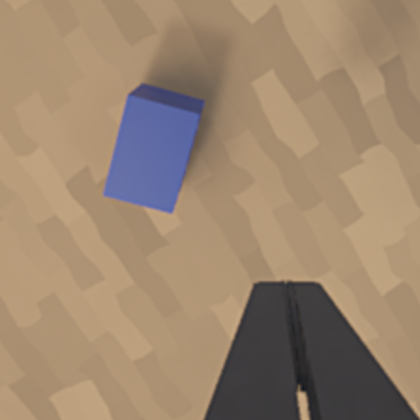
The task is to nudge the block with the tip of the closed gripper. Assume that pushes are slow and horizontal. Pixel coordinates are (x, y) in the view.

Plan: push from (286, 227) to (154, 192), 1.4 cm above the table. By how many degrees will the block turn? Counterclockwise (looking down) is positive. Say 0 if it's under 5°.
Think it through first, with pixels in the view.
In the view, it goes mostly left.
The center of mass is at (156, 145).
The push's line passes below the center of mass.
Pushing left, below the center of mass, turns it clockwise.
Answer: -40
